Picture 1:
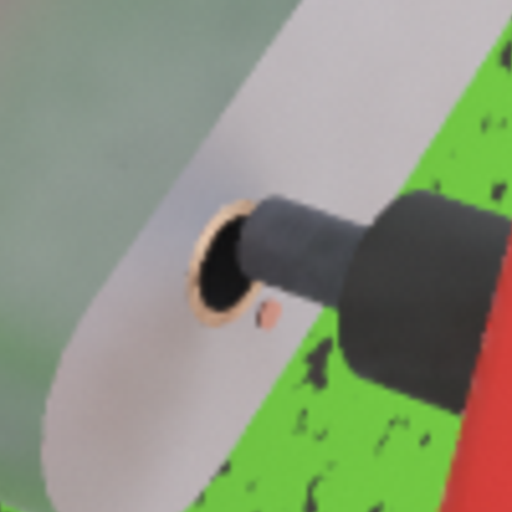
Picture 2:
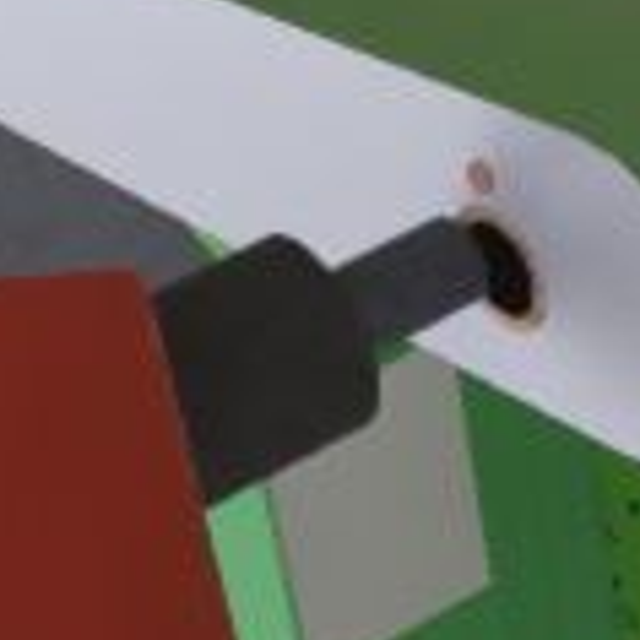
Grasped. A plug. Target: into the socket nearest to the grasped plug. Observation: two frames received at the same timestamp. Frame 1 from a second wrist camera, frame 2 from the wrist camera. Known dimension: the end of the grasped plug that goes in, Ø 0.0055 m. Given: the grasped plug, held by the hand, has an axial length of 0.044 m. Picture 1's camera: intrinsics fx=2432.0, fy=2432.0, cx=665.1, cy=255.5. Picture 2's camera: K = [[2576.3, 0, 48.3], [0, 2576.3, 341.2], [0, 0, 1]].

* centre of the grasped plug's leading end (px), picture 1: (256, 234)
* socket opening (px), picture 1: (231, 263)
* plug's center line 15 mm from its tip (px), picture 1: (453, 305)
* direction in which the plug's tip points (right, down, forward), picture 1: [-0.86, -0.29, 0.43]
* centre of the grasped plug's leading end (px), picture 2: (469, 252)
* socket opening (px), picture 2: (499, 268)
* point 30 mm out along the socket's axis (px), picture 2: (54, 497)
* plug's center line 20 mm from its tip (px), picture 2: (182, 399)
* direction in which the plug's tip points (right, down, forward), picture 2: [0.85, -0.42, 0.34]
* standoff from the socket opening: 0 mm
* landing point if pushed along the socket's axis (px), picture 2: (471, 251)
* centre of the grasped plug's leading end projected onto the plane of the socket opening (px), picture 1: (254, 233)

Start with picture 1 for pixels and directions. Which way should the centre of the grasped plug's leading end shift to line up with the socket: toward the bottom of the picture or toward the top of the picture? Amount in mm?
down, 2 mm

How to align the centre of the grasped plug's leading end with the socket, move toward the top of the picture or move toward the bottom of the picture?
down

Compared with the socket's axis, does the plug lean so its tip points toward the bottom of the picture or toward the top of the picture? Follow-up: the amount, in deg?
0 degrees

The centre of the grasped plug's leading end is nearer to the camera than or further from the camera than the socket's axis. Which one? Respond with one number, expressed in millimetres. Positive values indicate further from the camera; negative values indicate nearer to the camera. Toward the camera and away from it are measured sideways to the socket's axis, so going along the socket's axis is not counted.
1

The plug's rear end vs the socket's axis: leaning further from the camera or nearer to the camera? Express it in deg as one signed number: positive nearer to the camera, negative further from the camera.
0
